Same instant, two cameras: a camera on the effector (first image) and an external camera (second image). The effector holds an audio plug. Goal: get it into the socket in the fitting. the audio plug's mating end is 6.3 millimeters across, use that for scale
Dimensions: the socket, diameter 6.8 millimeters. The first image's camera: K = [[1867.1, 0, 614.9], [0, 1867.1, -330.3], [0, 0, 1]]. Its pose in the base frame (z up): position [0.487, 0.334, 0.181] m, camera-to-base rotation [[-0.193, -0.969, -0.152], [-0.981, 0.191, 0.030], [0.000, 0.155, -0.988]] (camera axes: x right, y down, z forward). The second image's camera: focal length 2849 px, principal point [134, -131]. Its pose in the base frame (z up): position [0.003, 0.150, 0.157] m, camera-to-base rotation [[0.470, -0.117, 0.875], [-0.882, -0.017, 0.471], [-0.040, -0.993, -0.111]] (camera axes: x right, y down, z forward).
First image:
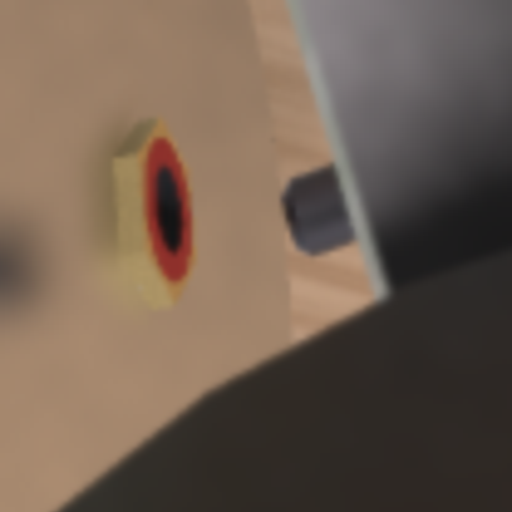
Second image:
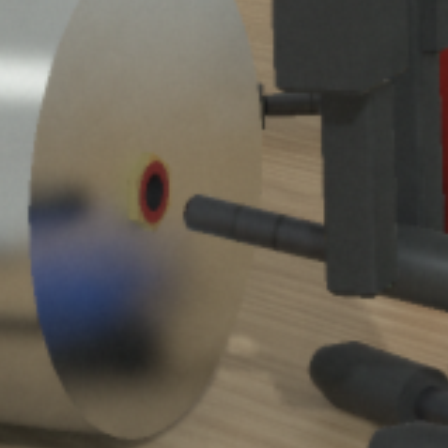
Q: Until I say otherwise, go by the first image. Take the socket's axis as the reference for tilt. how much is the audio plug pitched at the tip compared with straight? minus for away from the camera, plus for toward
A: +7°
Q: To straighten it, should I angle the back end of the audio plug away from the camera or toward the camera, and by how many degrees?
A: Toward the camera, 7 degrees
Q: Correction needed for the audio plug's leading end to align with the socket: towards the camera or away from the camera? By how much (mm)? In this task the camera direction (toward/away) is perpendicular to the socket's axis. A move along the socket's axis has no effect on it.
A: 3.1 mm towards
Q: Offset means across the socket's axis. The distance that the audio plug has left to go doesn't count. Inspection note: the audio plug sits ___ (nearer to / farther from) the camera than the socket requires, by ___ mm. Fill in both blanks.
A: Farther from, 3.1 mm
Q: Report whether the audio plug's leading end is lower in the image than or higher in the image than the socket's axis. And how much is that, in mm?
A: 2.6 mm lower
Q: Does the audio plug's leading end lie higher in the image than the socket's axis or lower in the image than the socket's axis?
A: Lower
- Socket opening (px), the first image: [168, 209]
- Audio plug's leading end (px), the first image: [290, 221]
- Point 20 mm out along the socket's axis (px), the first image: [424, 161]
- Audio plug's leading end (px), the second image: [188, 210]
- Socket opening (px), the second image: [154, 192]
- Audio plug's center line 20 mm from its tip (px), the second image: [297, 236]
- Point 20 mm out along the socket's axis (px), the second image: [257, 200]
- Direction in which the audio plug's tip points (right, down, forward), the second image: [-0.92, -0.18, 0.36]
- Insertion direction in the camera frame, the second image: [-0.88, -0.02, 0.47]
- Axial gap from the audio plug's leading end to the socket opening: 8.4 mm
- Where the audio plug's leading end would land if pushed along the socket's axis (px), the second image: [145, 207]
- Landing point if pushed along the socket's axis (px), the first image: [184, 241]
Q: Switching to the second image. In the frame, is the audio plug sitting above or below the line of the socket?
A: Below
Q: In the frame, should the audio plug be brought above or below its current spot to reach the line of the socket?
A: Above
